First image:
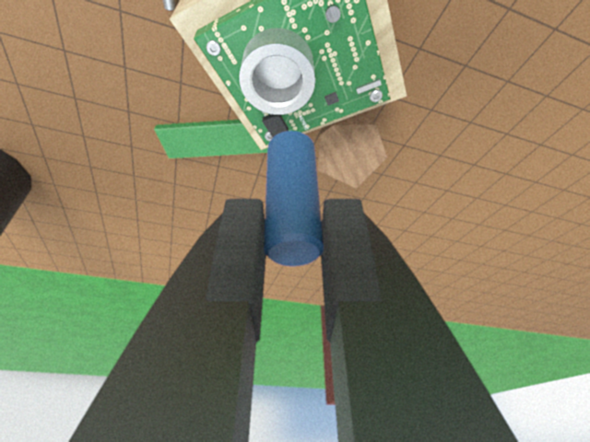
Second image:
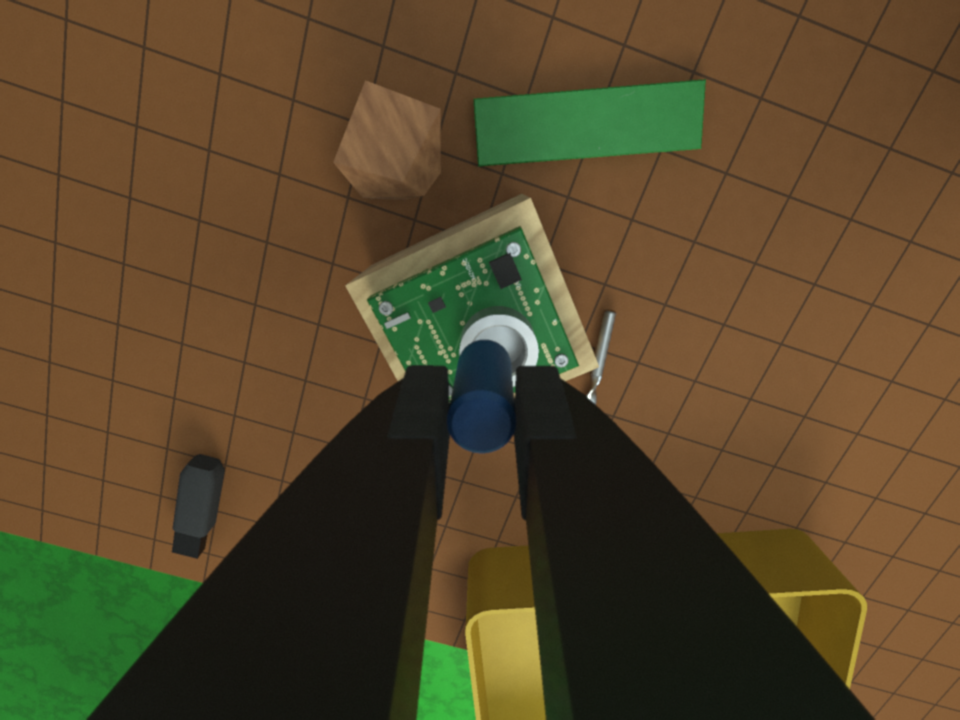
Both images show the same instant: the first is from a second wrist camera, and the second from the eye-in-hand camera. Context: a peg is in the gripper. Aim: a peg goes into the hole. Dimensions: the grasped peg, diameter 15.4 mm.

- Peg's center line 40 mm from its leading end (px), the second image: (481, 424)
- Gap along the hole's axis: 28.3 mm
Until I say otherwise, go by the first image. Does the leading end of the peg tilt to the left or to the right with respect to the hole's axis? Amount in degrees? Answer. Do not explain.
Left, 1 degree
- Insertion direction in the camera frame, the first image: [0.00, -0.79, 0.62]
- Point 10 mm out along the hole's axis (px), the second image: (499, 362)
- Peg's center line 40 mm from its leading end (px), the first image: (293, 253)
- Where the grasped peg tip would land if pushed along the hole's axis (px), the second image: (484, 334)
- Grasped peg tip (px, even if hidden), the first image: (291, 147)
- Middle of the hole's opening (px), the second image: (498, 352)
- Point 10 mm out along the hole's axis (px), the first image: (276, 97)
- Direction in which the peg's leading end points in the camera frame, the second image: [0.03, -0.33, 0.94]
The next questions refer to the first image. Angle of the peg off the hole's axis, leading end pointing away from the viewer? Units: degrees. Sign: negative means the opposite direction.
-1
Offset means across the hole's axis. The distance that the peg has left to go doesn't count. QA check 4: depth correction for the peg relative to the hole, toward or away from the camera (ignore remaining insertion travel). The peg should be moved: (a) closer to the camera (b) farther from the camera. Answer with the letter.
a
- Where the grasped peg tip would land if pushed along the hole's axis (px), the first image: (291, 98)
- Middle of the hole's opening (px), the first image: (277, 82)
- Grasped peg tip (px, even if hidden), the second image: (484, 363)
